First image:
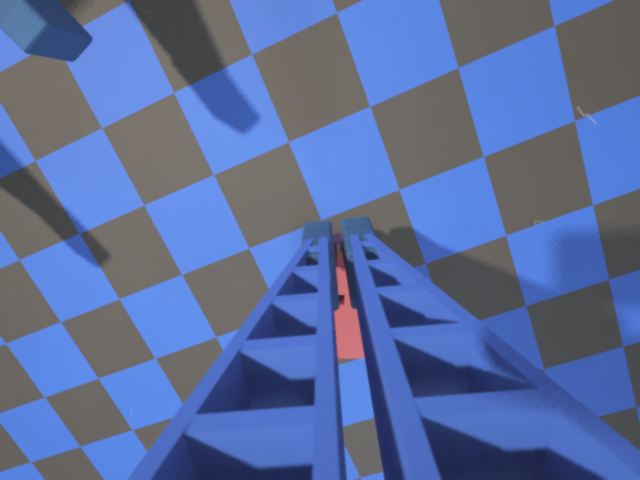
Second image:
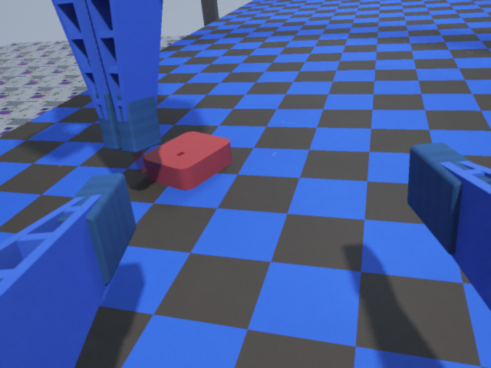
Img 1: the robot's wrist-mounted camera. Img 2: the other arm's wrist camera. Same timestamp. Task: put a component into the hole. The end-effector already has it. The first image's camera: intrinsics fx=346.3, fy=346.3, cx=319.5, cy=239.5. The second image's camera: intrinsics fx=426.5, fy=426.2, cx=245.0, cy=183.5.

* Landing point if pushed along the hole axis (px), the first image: [337, 235]
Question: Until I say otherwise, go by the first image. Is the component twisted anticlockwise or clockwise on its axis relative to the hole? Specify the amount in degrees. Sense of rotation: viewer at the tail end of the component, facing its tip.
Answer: Hard to tell from this view: somewhere between 9° clockwise and 20° anticlockwise. A closer look or another angle would help.
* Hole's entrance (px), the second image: [180, 153]
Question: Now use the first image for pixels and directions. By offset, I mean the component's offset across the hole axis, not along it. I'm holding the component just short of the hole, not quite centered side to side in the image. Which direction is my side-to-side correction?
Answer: Rightward.
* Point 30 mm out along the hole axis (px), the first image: [340, 334]
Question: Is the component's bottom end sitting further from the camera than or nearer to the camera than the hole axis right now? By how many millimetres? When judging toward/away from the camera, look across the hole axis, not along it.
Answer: 30.8 mm nearer
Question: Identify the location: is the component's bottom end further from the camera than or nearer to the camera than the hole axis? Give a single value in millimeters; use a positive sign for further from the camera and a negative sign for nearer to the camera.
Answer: -30.8
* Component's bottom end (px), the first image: [337, 237]
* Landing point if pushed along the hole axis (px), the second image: [144, 175]
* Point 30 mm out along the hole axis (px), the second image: [171, 107]
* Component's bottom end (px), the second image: [143, 171]
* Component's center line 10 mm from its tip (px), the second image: [138, 155]
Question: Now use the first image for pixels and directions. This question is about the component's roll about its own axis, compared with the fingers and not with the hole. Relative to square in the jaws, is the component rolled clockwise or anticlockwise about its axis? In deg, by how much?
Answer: Can't tell exactly from this view: probably between 20° clockwise and 8° anticlockwise. I'd look again from closer, or from another side.
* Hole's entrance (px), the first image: [340, 299]
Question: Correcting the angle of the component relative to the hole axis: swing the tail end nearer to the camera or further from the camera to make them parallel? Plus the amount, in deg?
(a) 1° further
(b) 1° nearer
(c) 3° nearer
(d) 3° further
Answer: d
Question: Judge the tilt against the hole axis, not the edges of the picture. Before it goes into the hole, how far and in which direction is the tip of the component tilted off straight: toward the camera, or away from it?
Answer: 3° away from the camera
